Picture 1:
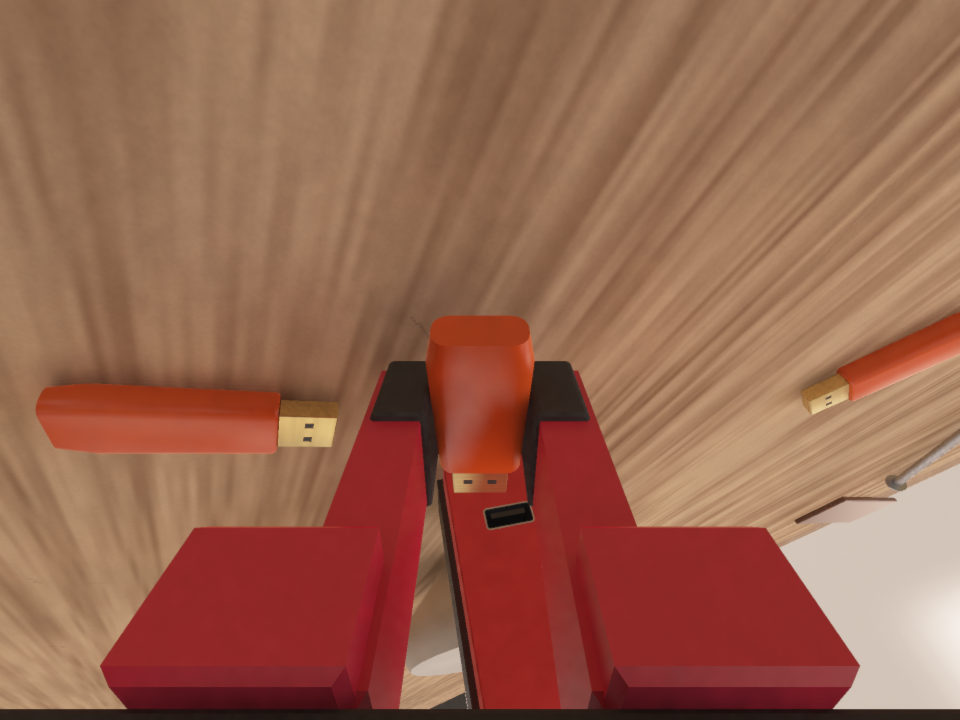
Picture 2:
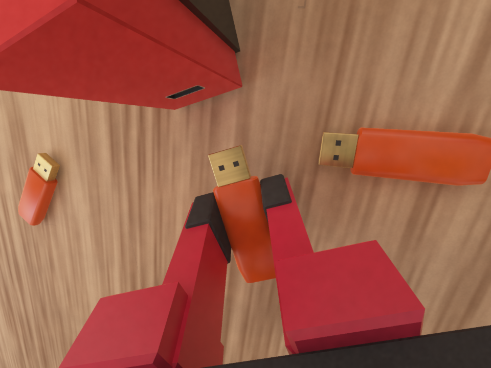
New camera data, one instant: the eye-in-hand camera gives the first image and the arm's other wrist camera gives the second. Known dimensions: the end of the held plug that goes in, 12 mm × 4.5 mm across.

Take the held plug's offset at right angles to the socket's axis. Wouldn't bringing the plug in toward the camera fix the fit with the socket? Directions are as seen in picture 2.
No

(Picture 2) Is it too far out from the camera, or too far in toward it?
Too far in toward the camera, 3.8 mm.

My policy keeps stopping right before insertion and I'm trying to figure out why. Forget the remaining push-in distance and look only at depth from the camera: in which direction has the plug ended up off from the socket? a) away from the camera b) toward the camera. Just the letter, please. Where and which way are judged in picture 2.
b

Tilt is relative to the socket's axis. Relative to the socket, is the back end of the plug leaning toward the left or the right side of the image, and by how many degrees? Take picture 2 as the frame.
Toward the right side, 3 degrees

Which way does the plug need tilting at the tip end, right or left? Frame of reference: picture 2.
Right

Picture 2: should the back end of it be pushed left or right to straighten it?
left

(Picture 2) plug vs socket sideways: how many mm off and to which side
8.3 mm, right

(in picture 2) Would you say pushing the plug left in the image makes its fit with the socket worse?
No
